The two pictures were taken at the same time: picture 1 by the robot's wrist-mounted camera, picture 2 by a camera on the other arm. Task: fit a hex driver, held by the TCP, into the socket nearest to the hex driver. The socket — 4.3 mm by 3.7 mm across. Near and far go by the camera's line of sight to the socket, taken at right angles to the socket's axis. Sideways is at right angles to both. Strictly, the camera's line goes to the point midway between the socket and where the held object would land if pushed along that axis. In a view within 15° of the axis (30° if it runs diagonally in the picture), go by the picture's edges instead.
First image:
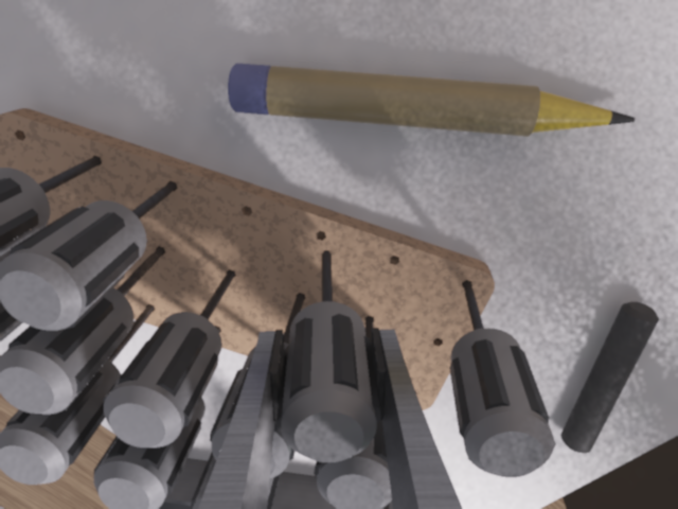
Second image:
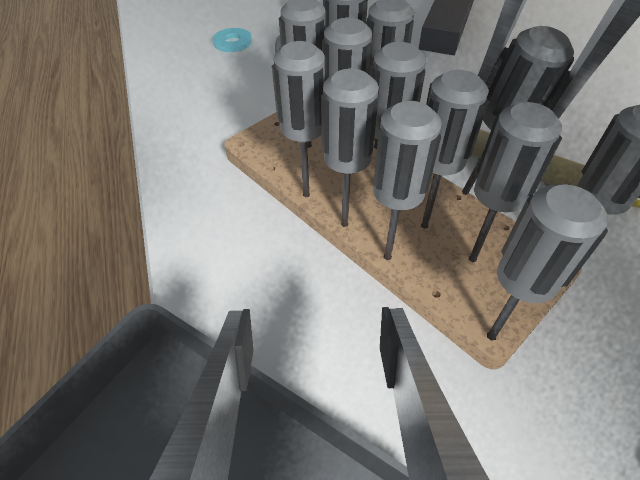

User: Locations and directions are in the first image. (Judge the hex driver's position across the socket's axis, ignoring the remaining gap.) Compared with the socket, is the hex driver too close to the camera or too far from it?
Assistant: Too far

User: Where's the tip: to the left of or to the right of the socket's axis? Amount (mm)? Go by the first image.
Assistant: Right, 3.8 mm

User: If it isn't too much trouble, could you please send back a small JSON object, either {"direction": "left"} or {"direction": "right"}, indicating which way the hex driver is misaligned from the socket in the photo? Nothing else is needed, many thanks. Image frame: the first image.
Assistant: {"direction": "right"}

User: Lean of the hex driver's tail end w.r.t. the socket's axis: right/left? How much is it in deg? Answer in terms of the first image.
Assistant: Right, 7°

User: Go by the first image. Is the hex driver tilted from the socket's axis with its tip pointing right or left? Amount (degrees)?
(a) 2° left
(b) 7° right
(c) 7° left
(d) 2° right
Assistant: c

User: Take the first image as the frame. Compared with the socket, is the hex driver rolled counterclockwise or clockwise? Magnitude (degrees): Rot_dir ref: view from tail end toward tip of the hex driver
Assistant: Unclear from this view: probably between 13° counterclockwise and 43° counterclockwise. A closer look or another angle would help.

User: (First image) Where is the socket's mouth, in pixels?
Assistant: (321, 235)

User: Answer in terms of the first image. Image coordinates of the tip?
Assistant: (326, 253)

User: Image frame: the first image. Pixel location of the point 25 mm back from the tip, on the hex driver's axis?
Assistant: (327, 289)

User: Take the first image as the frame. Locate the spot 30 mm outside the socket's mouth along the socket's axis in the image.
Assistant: (308, 273)

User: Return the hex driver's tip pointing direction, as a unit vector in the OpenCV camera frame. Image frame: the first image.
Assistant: [-0.02, -0.45, 0.89]

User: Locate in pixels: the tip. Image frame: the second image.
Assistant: (464, 192)

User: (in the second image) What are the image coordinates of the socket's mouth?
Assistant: (457, 197)

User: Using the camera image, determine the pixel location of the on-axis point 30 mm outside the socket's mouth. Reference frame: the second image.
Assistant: (471, 153)

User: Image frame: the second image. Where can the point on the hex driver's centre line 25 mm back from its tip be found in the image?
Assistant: (483, 158)

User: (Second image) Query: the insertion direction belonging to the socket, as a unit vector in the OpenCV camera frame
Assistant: [0.01, 0.62, 0.78]

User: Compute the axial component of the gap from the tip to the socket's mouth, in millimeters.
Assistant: 8.1 mm

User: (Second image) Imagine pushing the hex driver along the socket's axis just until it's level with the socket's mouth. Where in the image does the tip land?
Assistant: (461, 203)

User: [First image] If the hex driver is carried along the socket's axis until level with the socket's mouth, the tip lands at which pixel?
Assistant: (329, 244)

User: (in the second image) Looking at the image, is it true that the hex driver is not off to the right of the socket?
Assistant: No

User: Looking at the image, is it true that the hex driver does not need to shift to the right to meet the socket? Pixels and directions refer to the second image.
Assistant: Yes

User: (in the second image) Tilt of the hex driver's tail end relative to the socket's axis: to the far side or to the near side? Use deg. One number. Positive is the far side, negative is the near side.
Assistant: -2

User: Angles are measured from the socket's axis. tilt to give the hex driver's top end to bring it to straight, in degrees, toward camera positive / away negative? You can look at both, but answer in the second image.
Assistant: -2°
